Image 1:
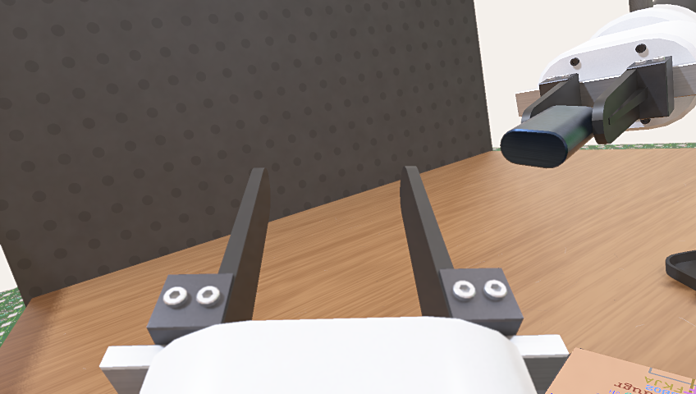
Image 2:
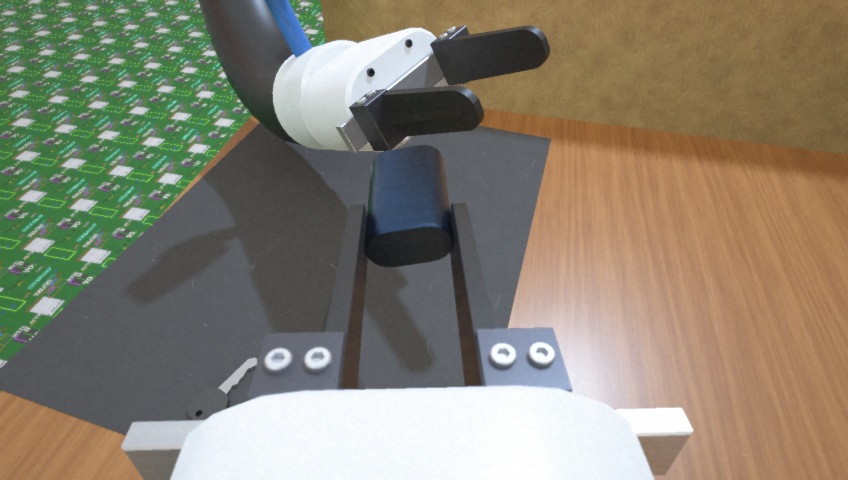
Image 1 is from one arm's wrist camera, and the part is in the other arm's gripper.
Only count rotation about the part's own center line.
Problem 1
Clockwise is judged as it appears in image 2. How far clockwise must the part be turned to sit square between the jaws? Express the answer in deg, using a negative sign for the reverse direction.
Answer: 10.3
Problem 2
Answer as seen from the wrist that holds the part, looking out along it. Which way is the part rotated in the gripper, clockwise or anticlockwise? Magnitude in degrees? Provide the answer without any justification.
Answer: anticlockwise, 10.3 degrees
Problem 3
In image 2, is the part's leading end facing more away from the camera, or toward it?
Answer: away
